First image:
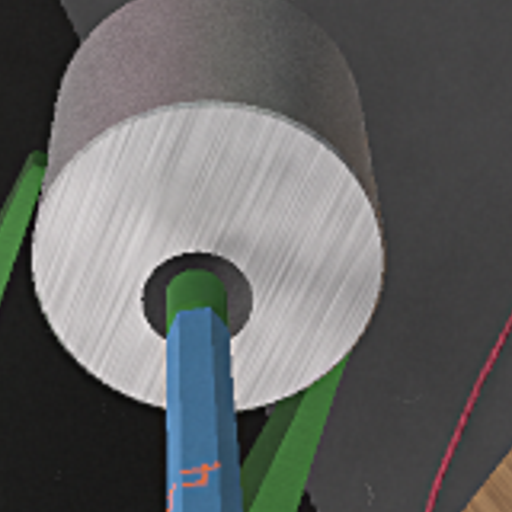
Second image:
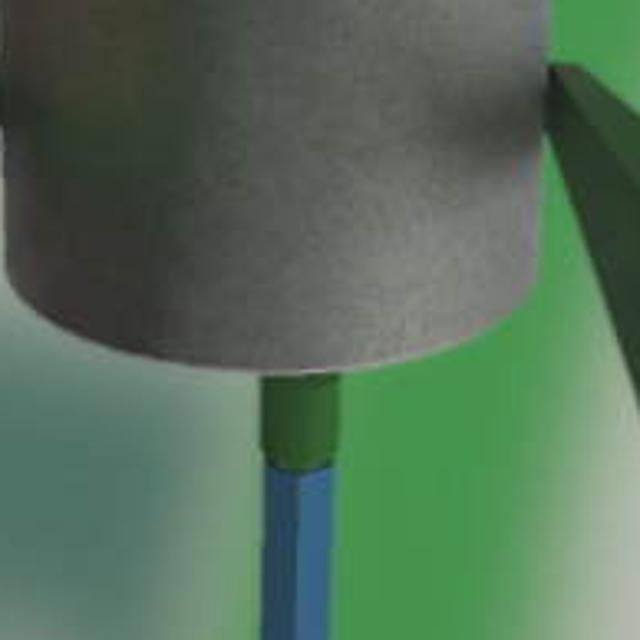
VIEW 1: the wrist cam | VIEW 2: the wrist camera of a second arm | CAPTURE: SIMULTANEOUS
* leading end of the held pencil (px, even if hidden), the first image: (196, 293)
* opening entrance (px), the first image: (197, 301)
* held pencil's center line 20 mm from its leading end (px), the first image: (199, 378)
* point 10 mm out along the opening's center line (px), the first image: (197, 341)
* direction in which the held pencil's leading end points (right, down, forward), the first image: [-0.03, -0.62, 0.78]
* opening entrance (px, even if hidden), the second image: (267, 274)
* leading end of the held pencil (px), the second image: (301, 358)
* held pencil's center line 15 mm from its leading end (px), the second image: (297, 500)
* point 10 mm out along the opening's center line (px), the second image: (266, 380)
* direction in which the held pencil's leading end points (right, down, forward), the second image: [0.02, -0.97, -0.25]
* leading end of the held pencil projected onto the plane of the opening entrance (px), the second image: (302, 240)
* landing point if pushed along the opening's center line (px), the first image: (196, 247)

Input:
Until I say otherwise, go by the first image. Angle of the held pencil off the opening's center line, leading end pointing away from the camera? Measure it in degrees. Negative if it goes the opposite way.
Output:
2

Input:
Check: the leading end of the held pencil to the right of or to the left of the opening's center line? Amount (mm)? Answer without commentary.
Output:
left, 0.2 mm

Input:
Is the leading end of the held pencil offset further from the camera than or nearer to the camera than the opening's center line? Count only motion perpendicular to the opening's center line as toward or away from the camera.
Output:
nearer

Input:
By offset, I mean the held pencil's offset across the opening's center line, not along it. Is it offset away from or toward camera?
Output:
Toward

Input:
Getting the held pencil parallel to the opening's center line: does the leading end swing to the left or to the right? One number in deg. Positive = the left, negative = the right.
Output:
-1

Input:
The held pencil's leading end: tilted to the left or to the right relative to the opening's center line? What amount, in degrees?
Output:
left, 1 deg
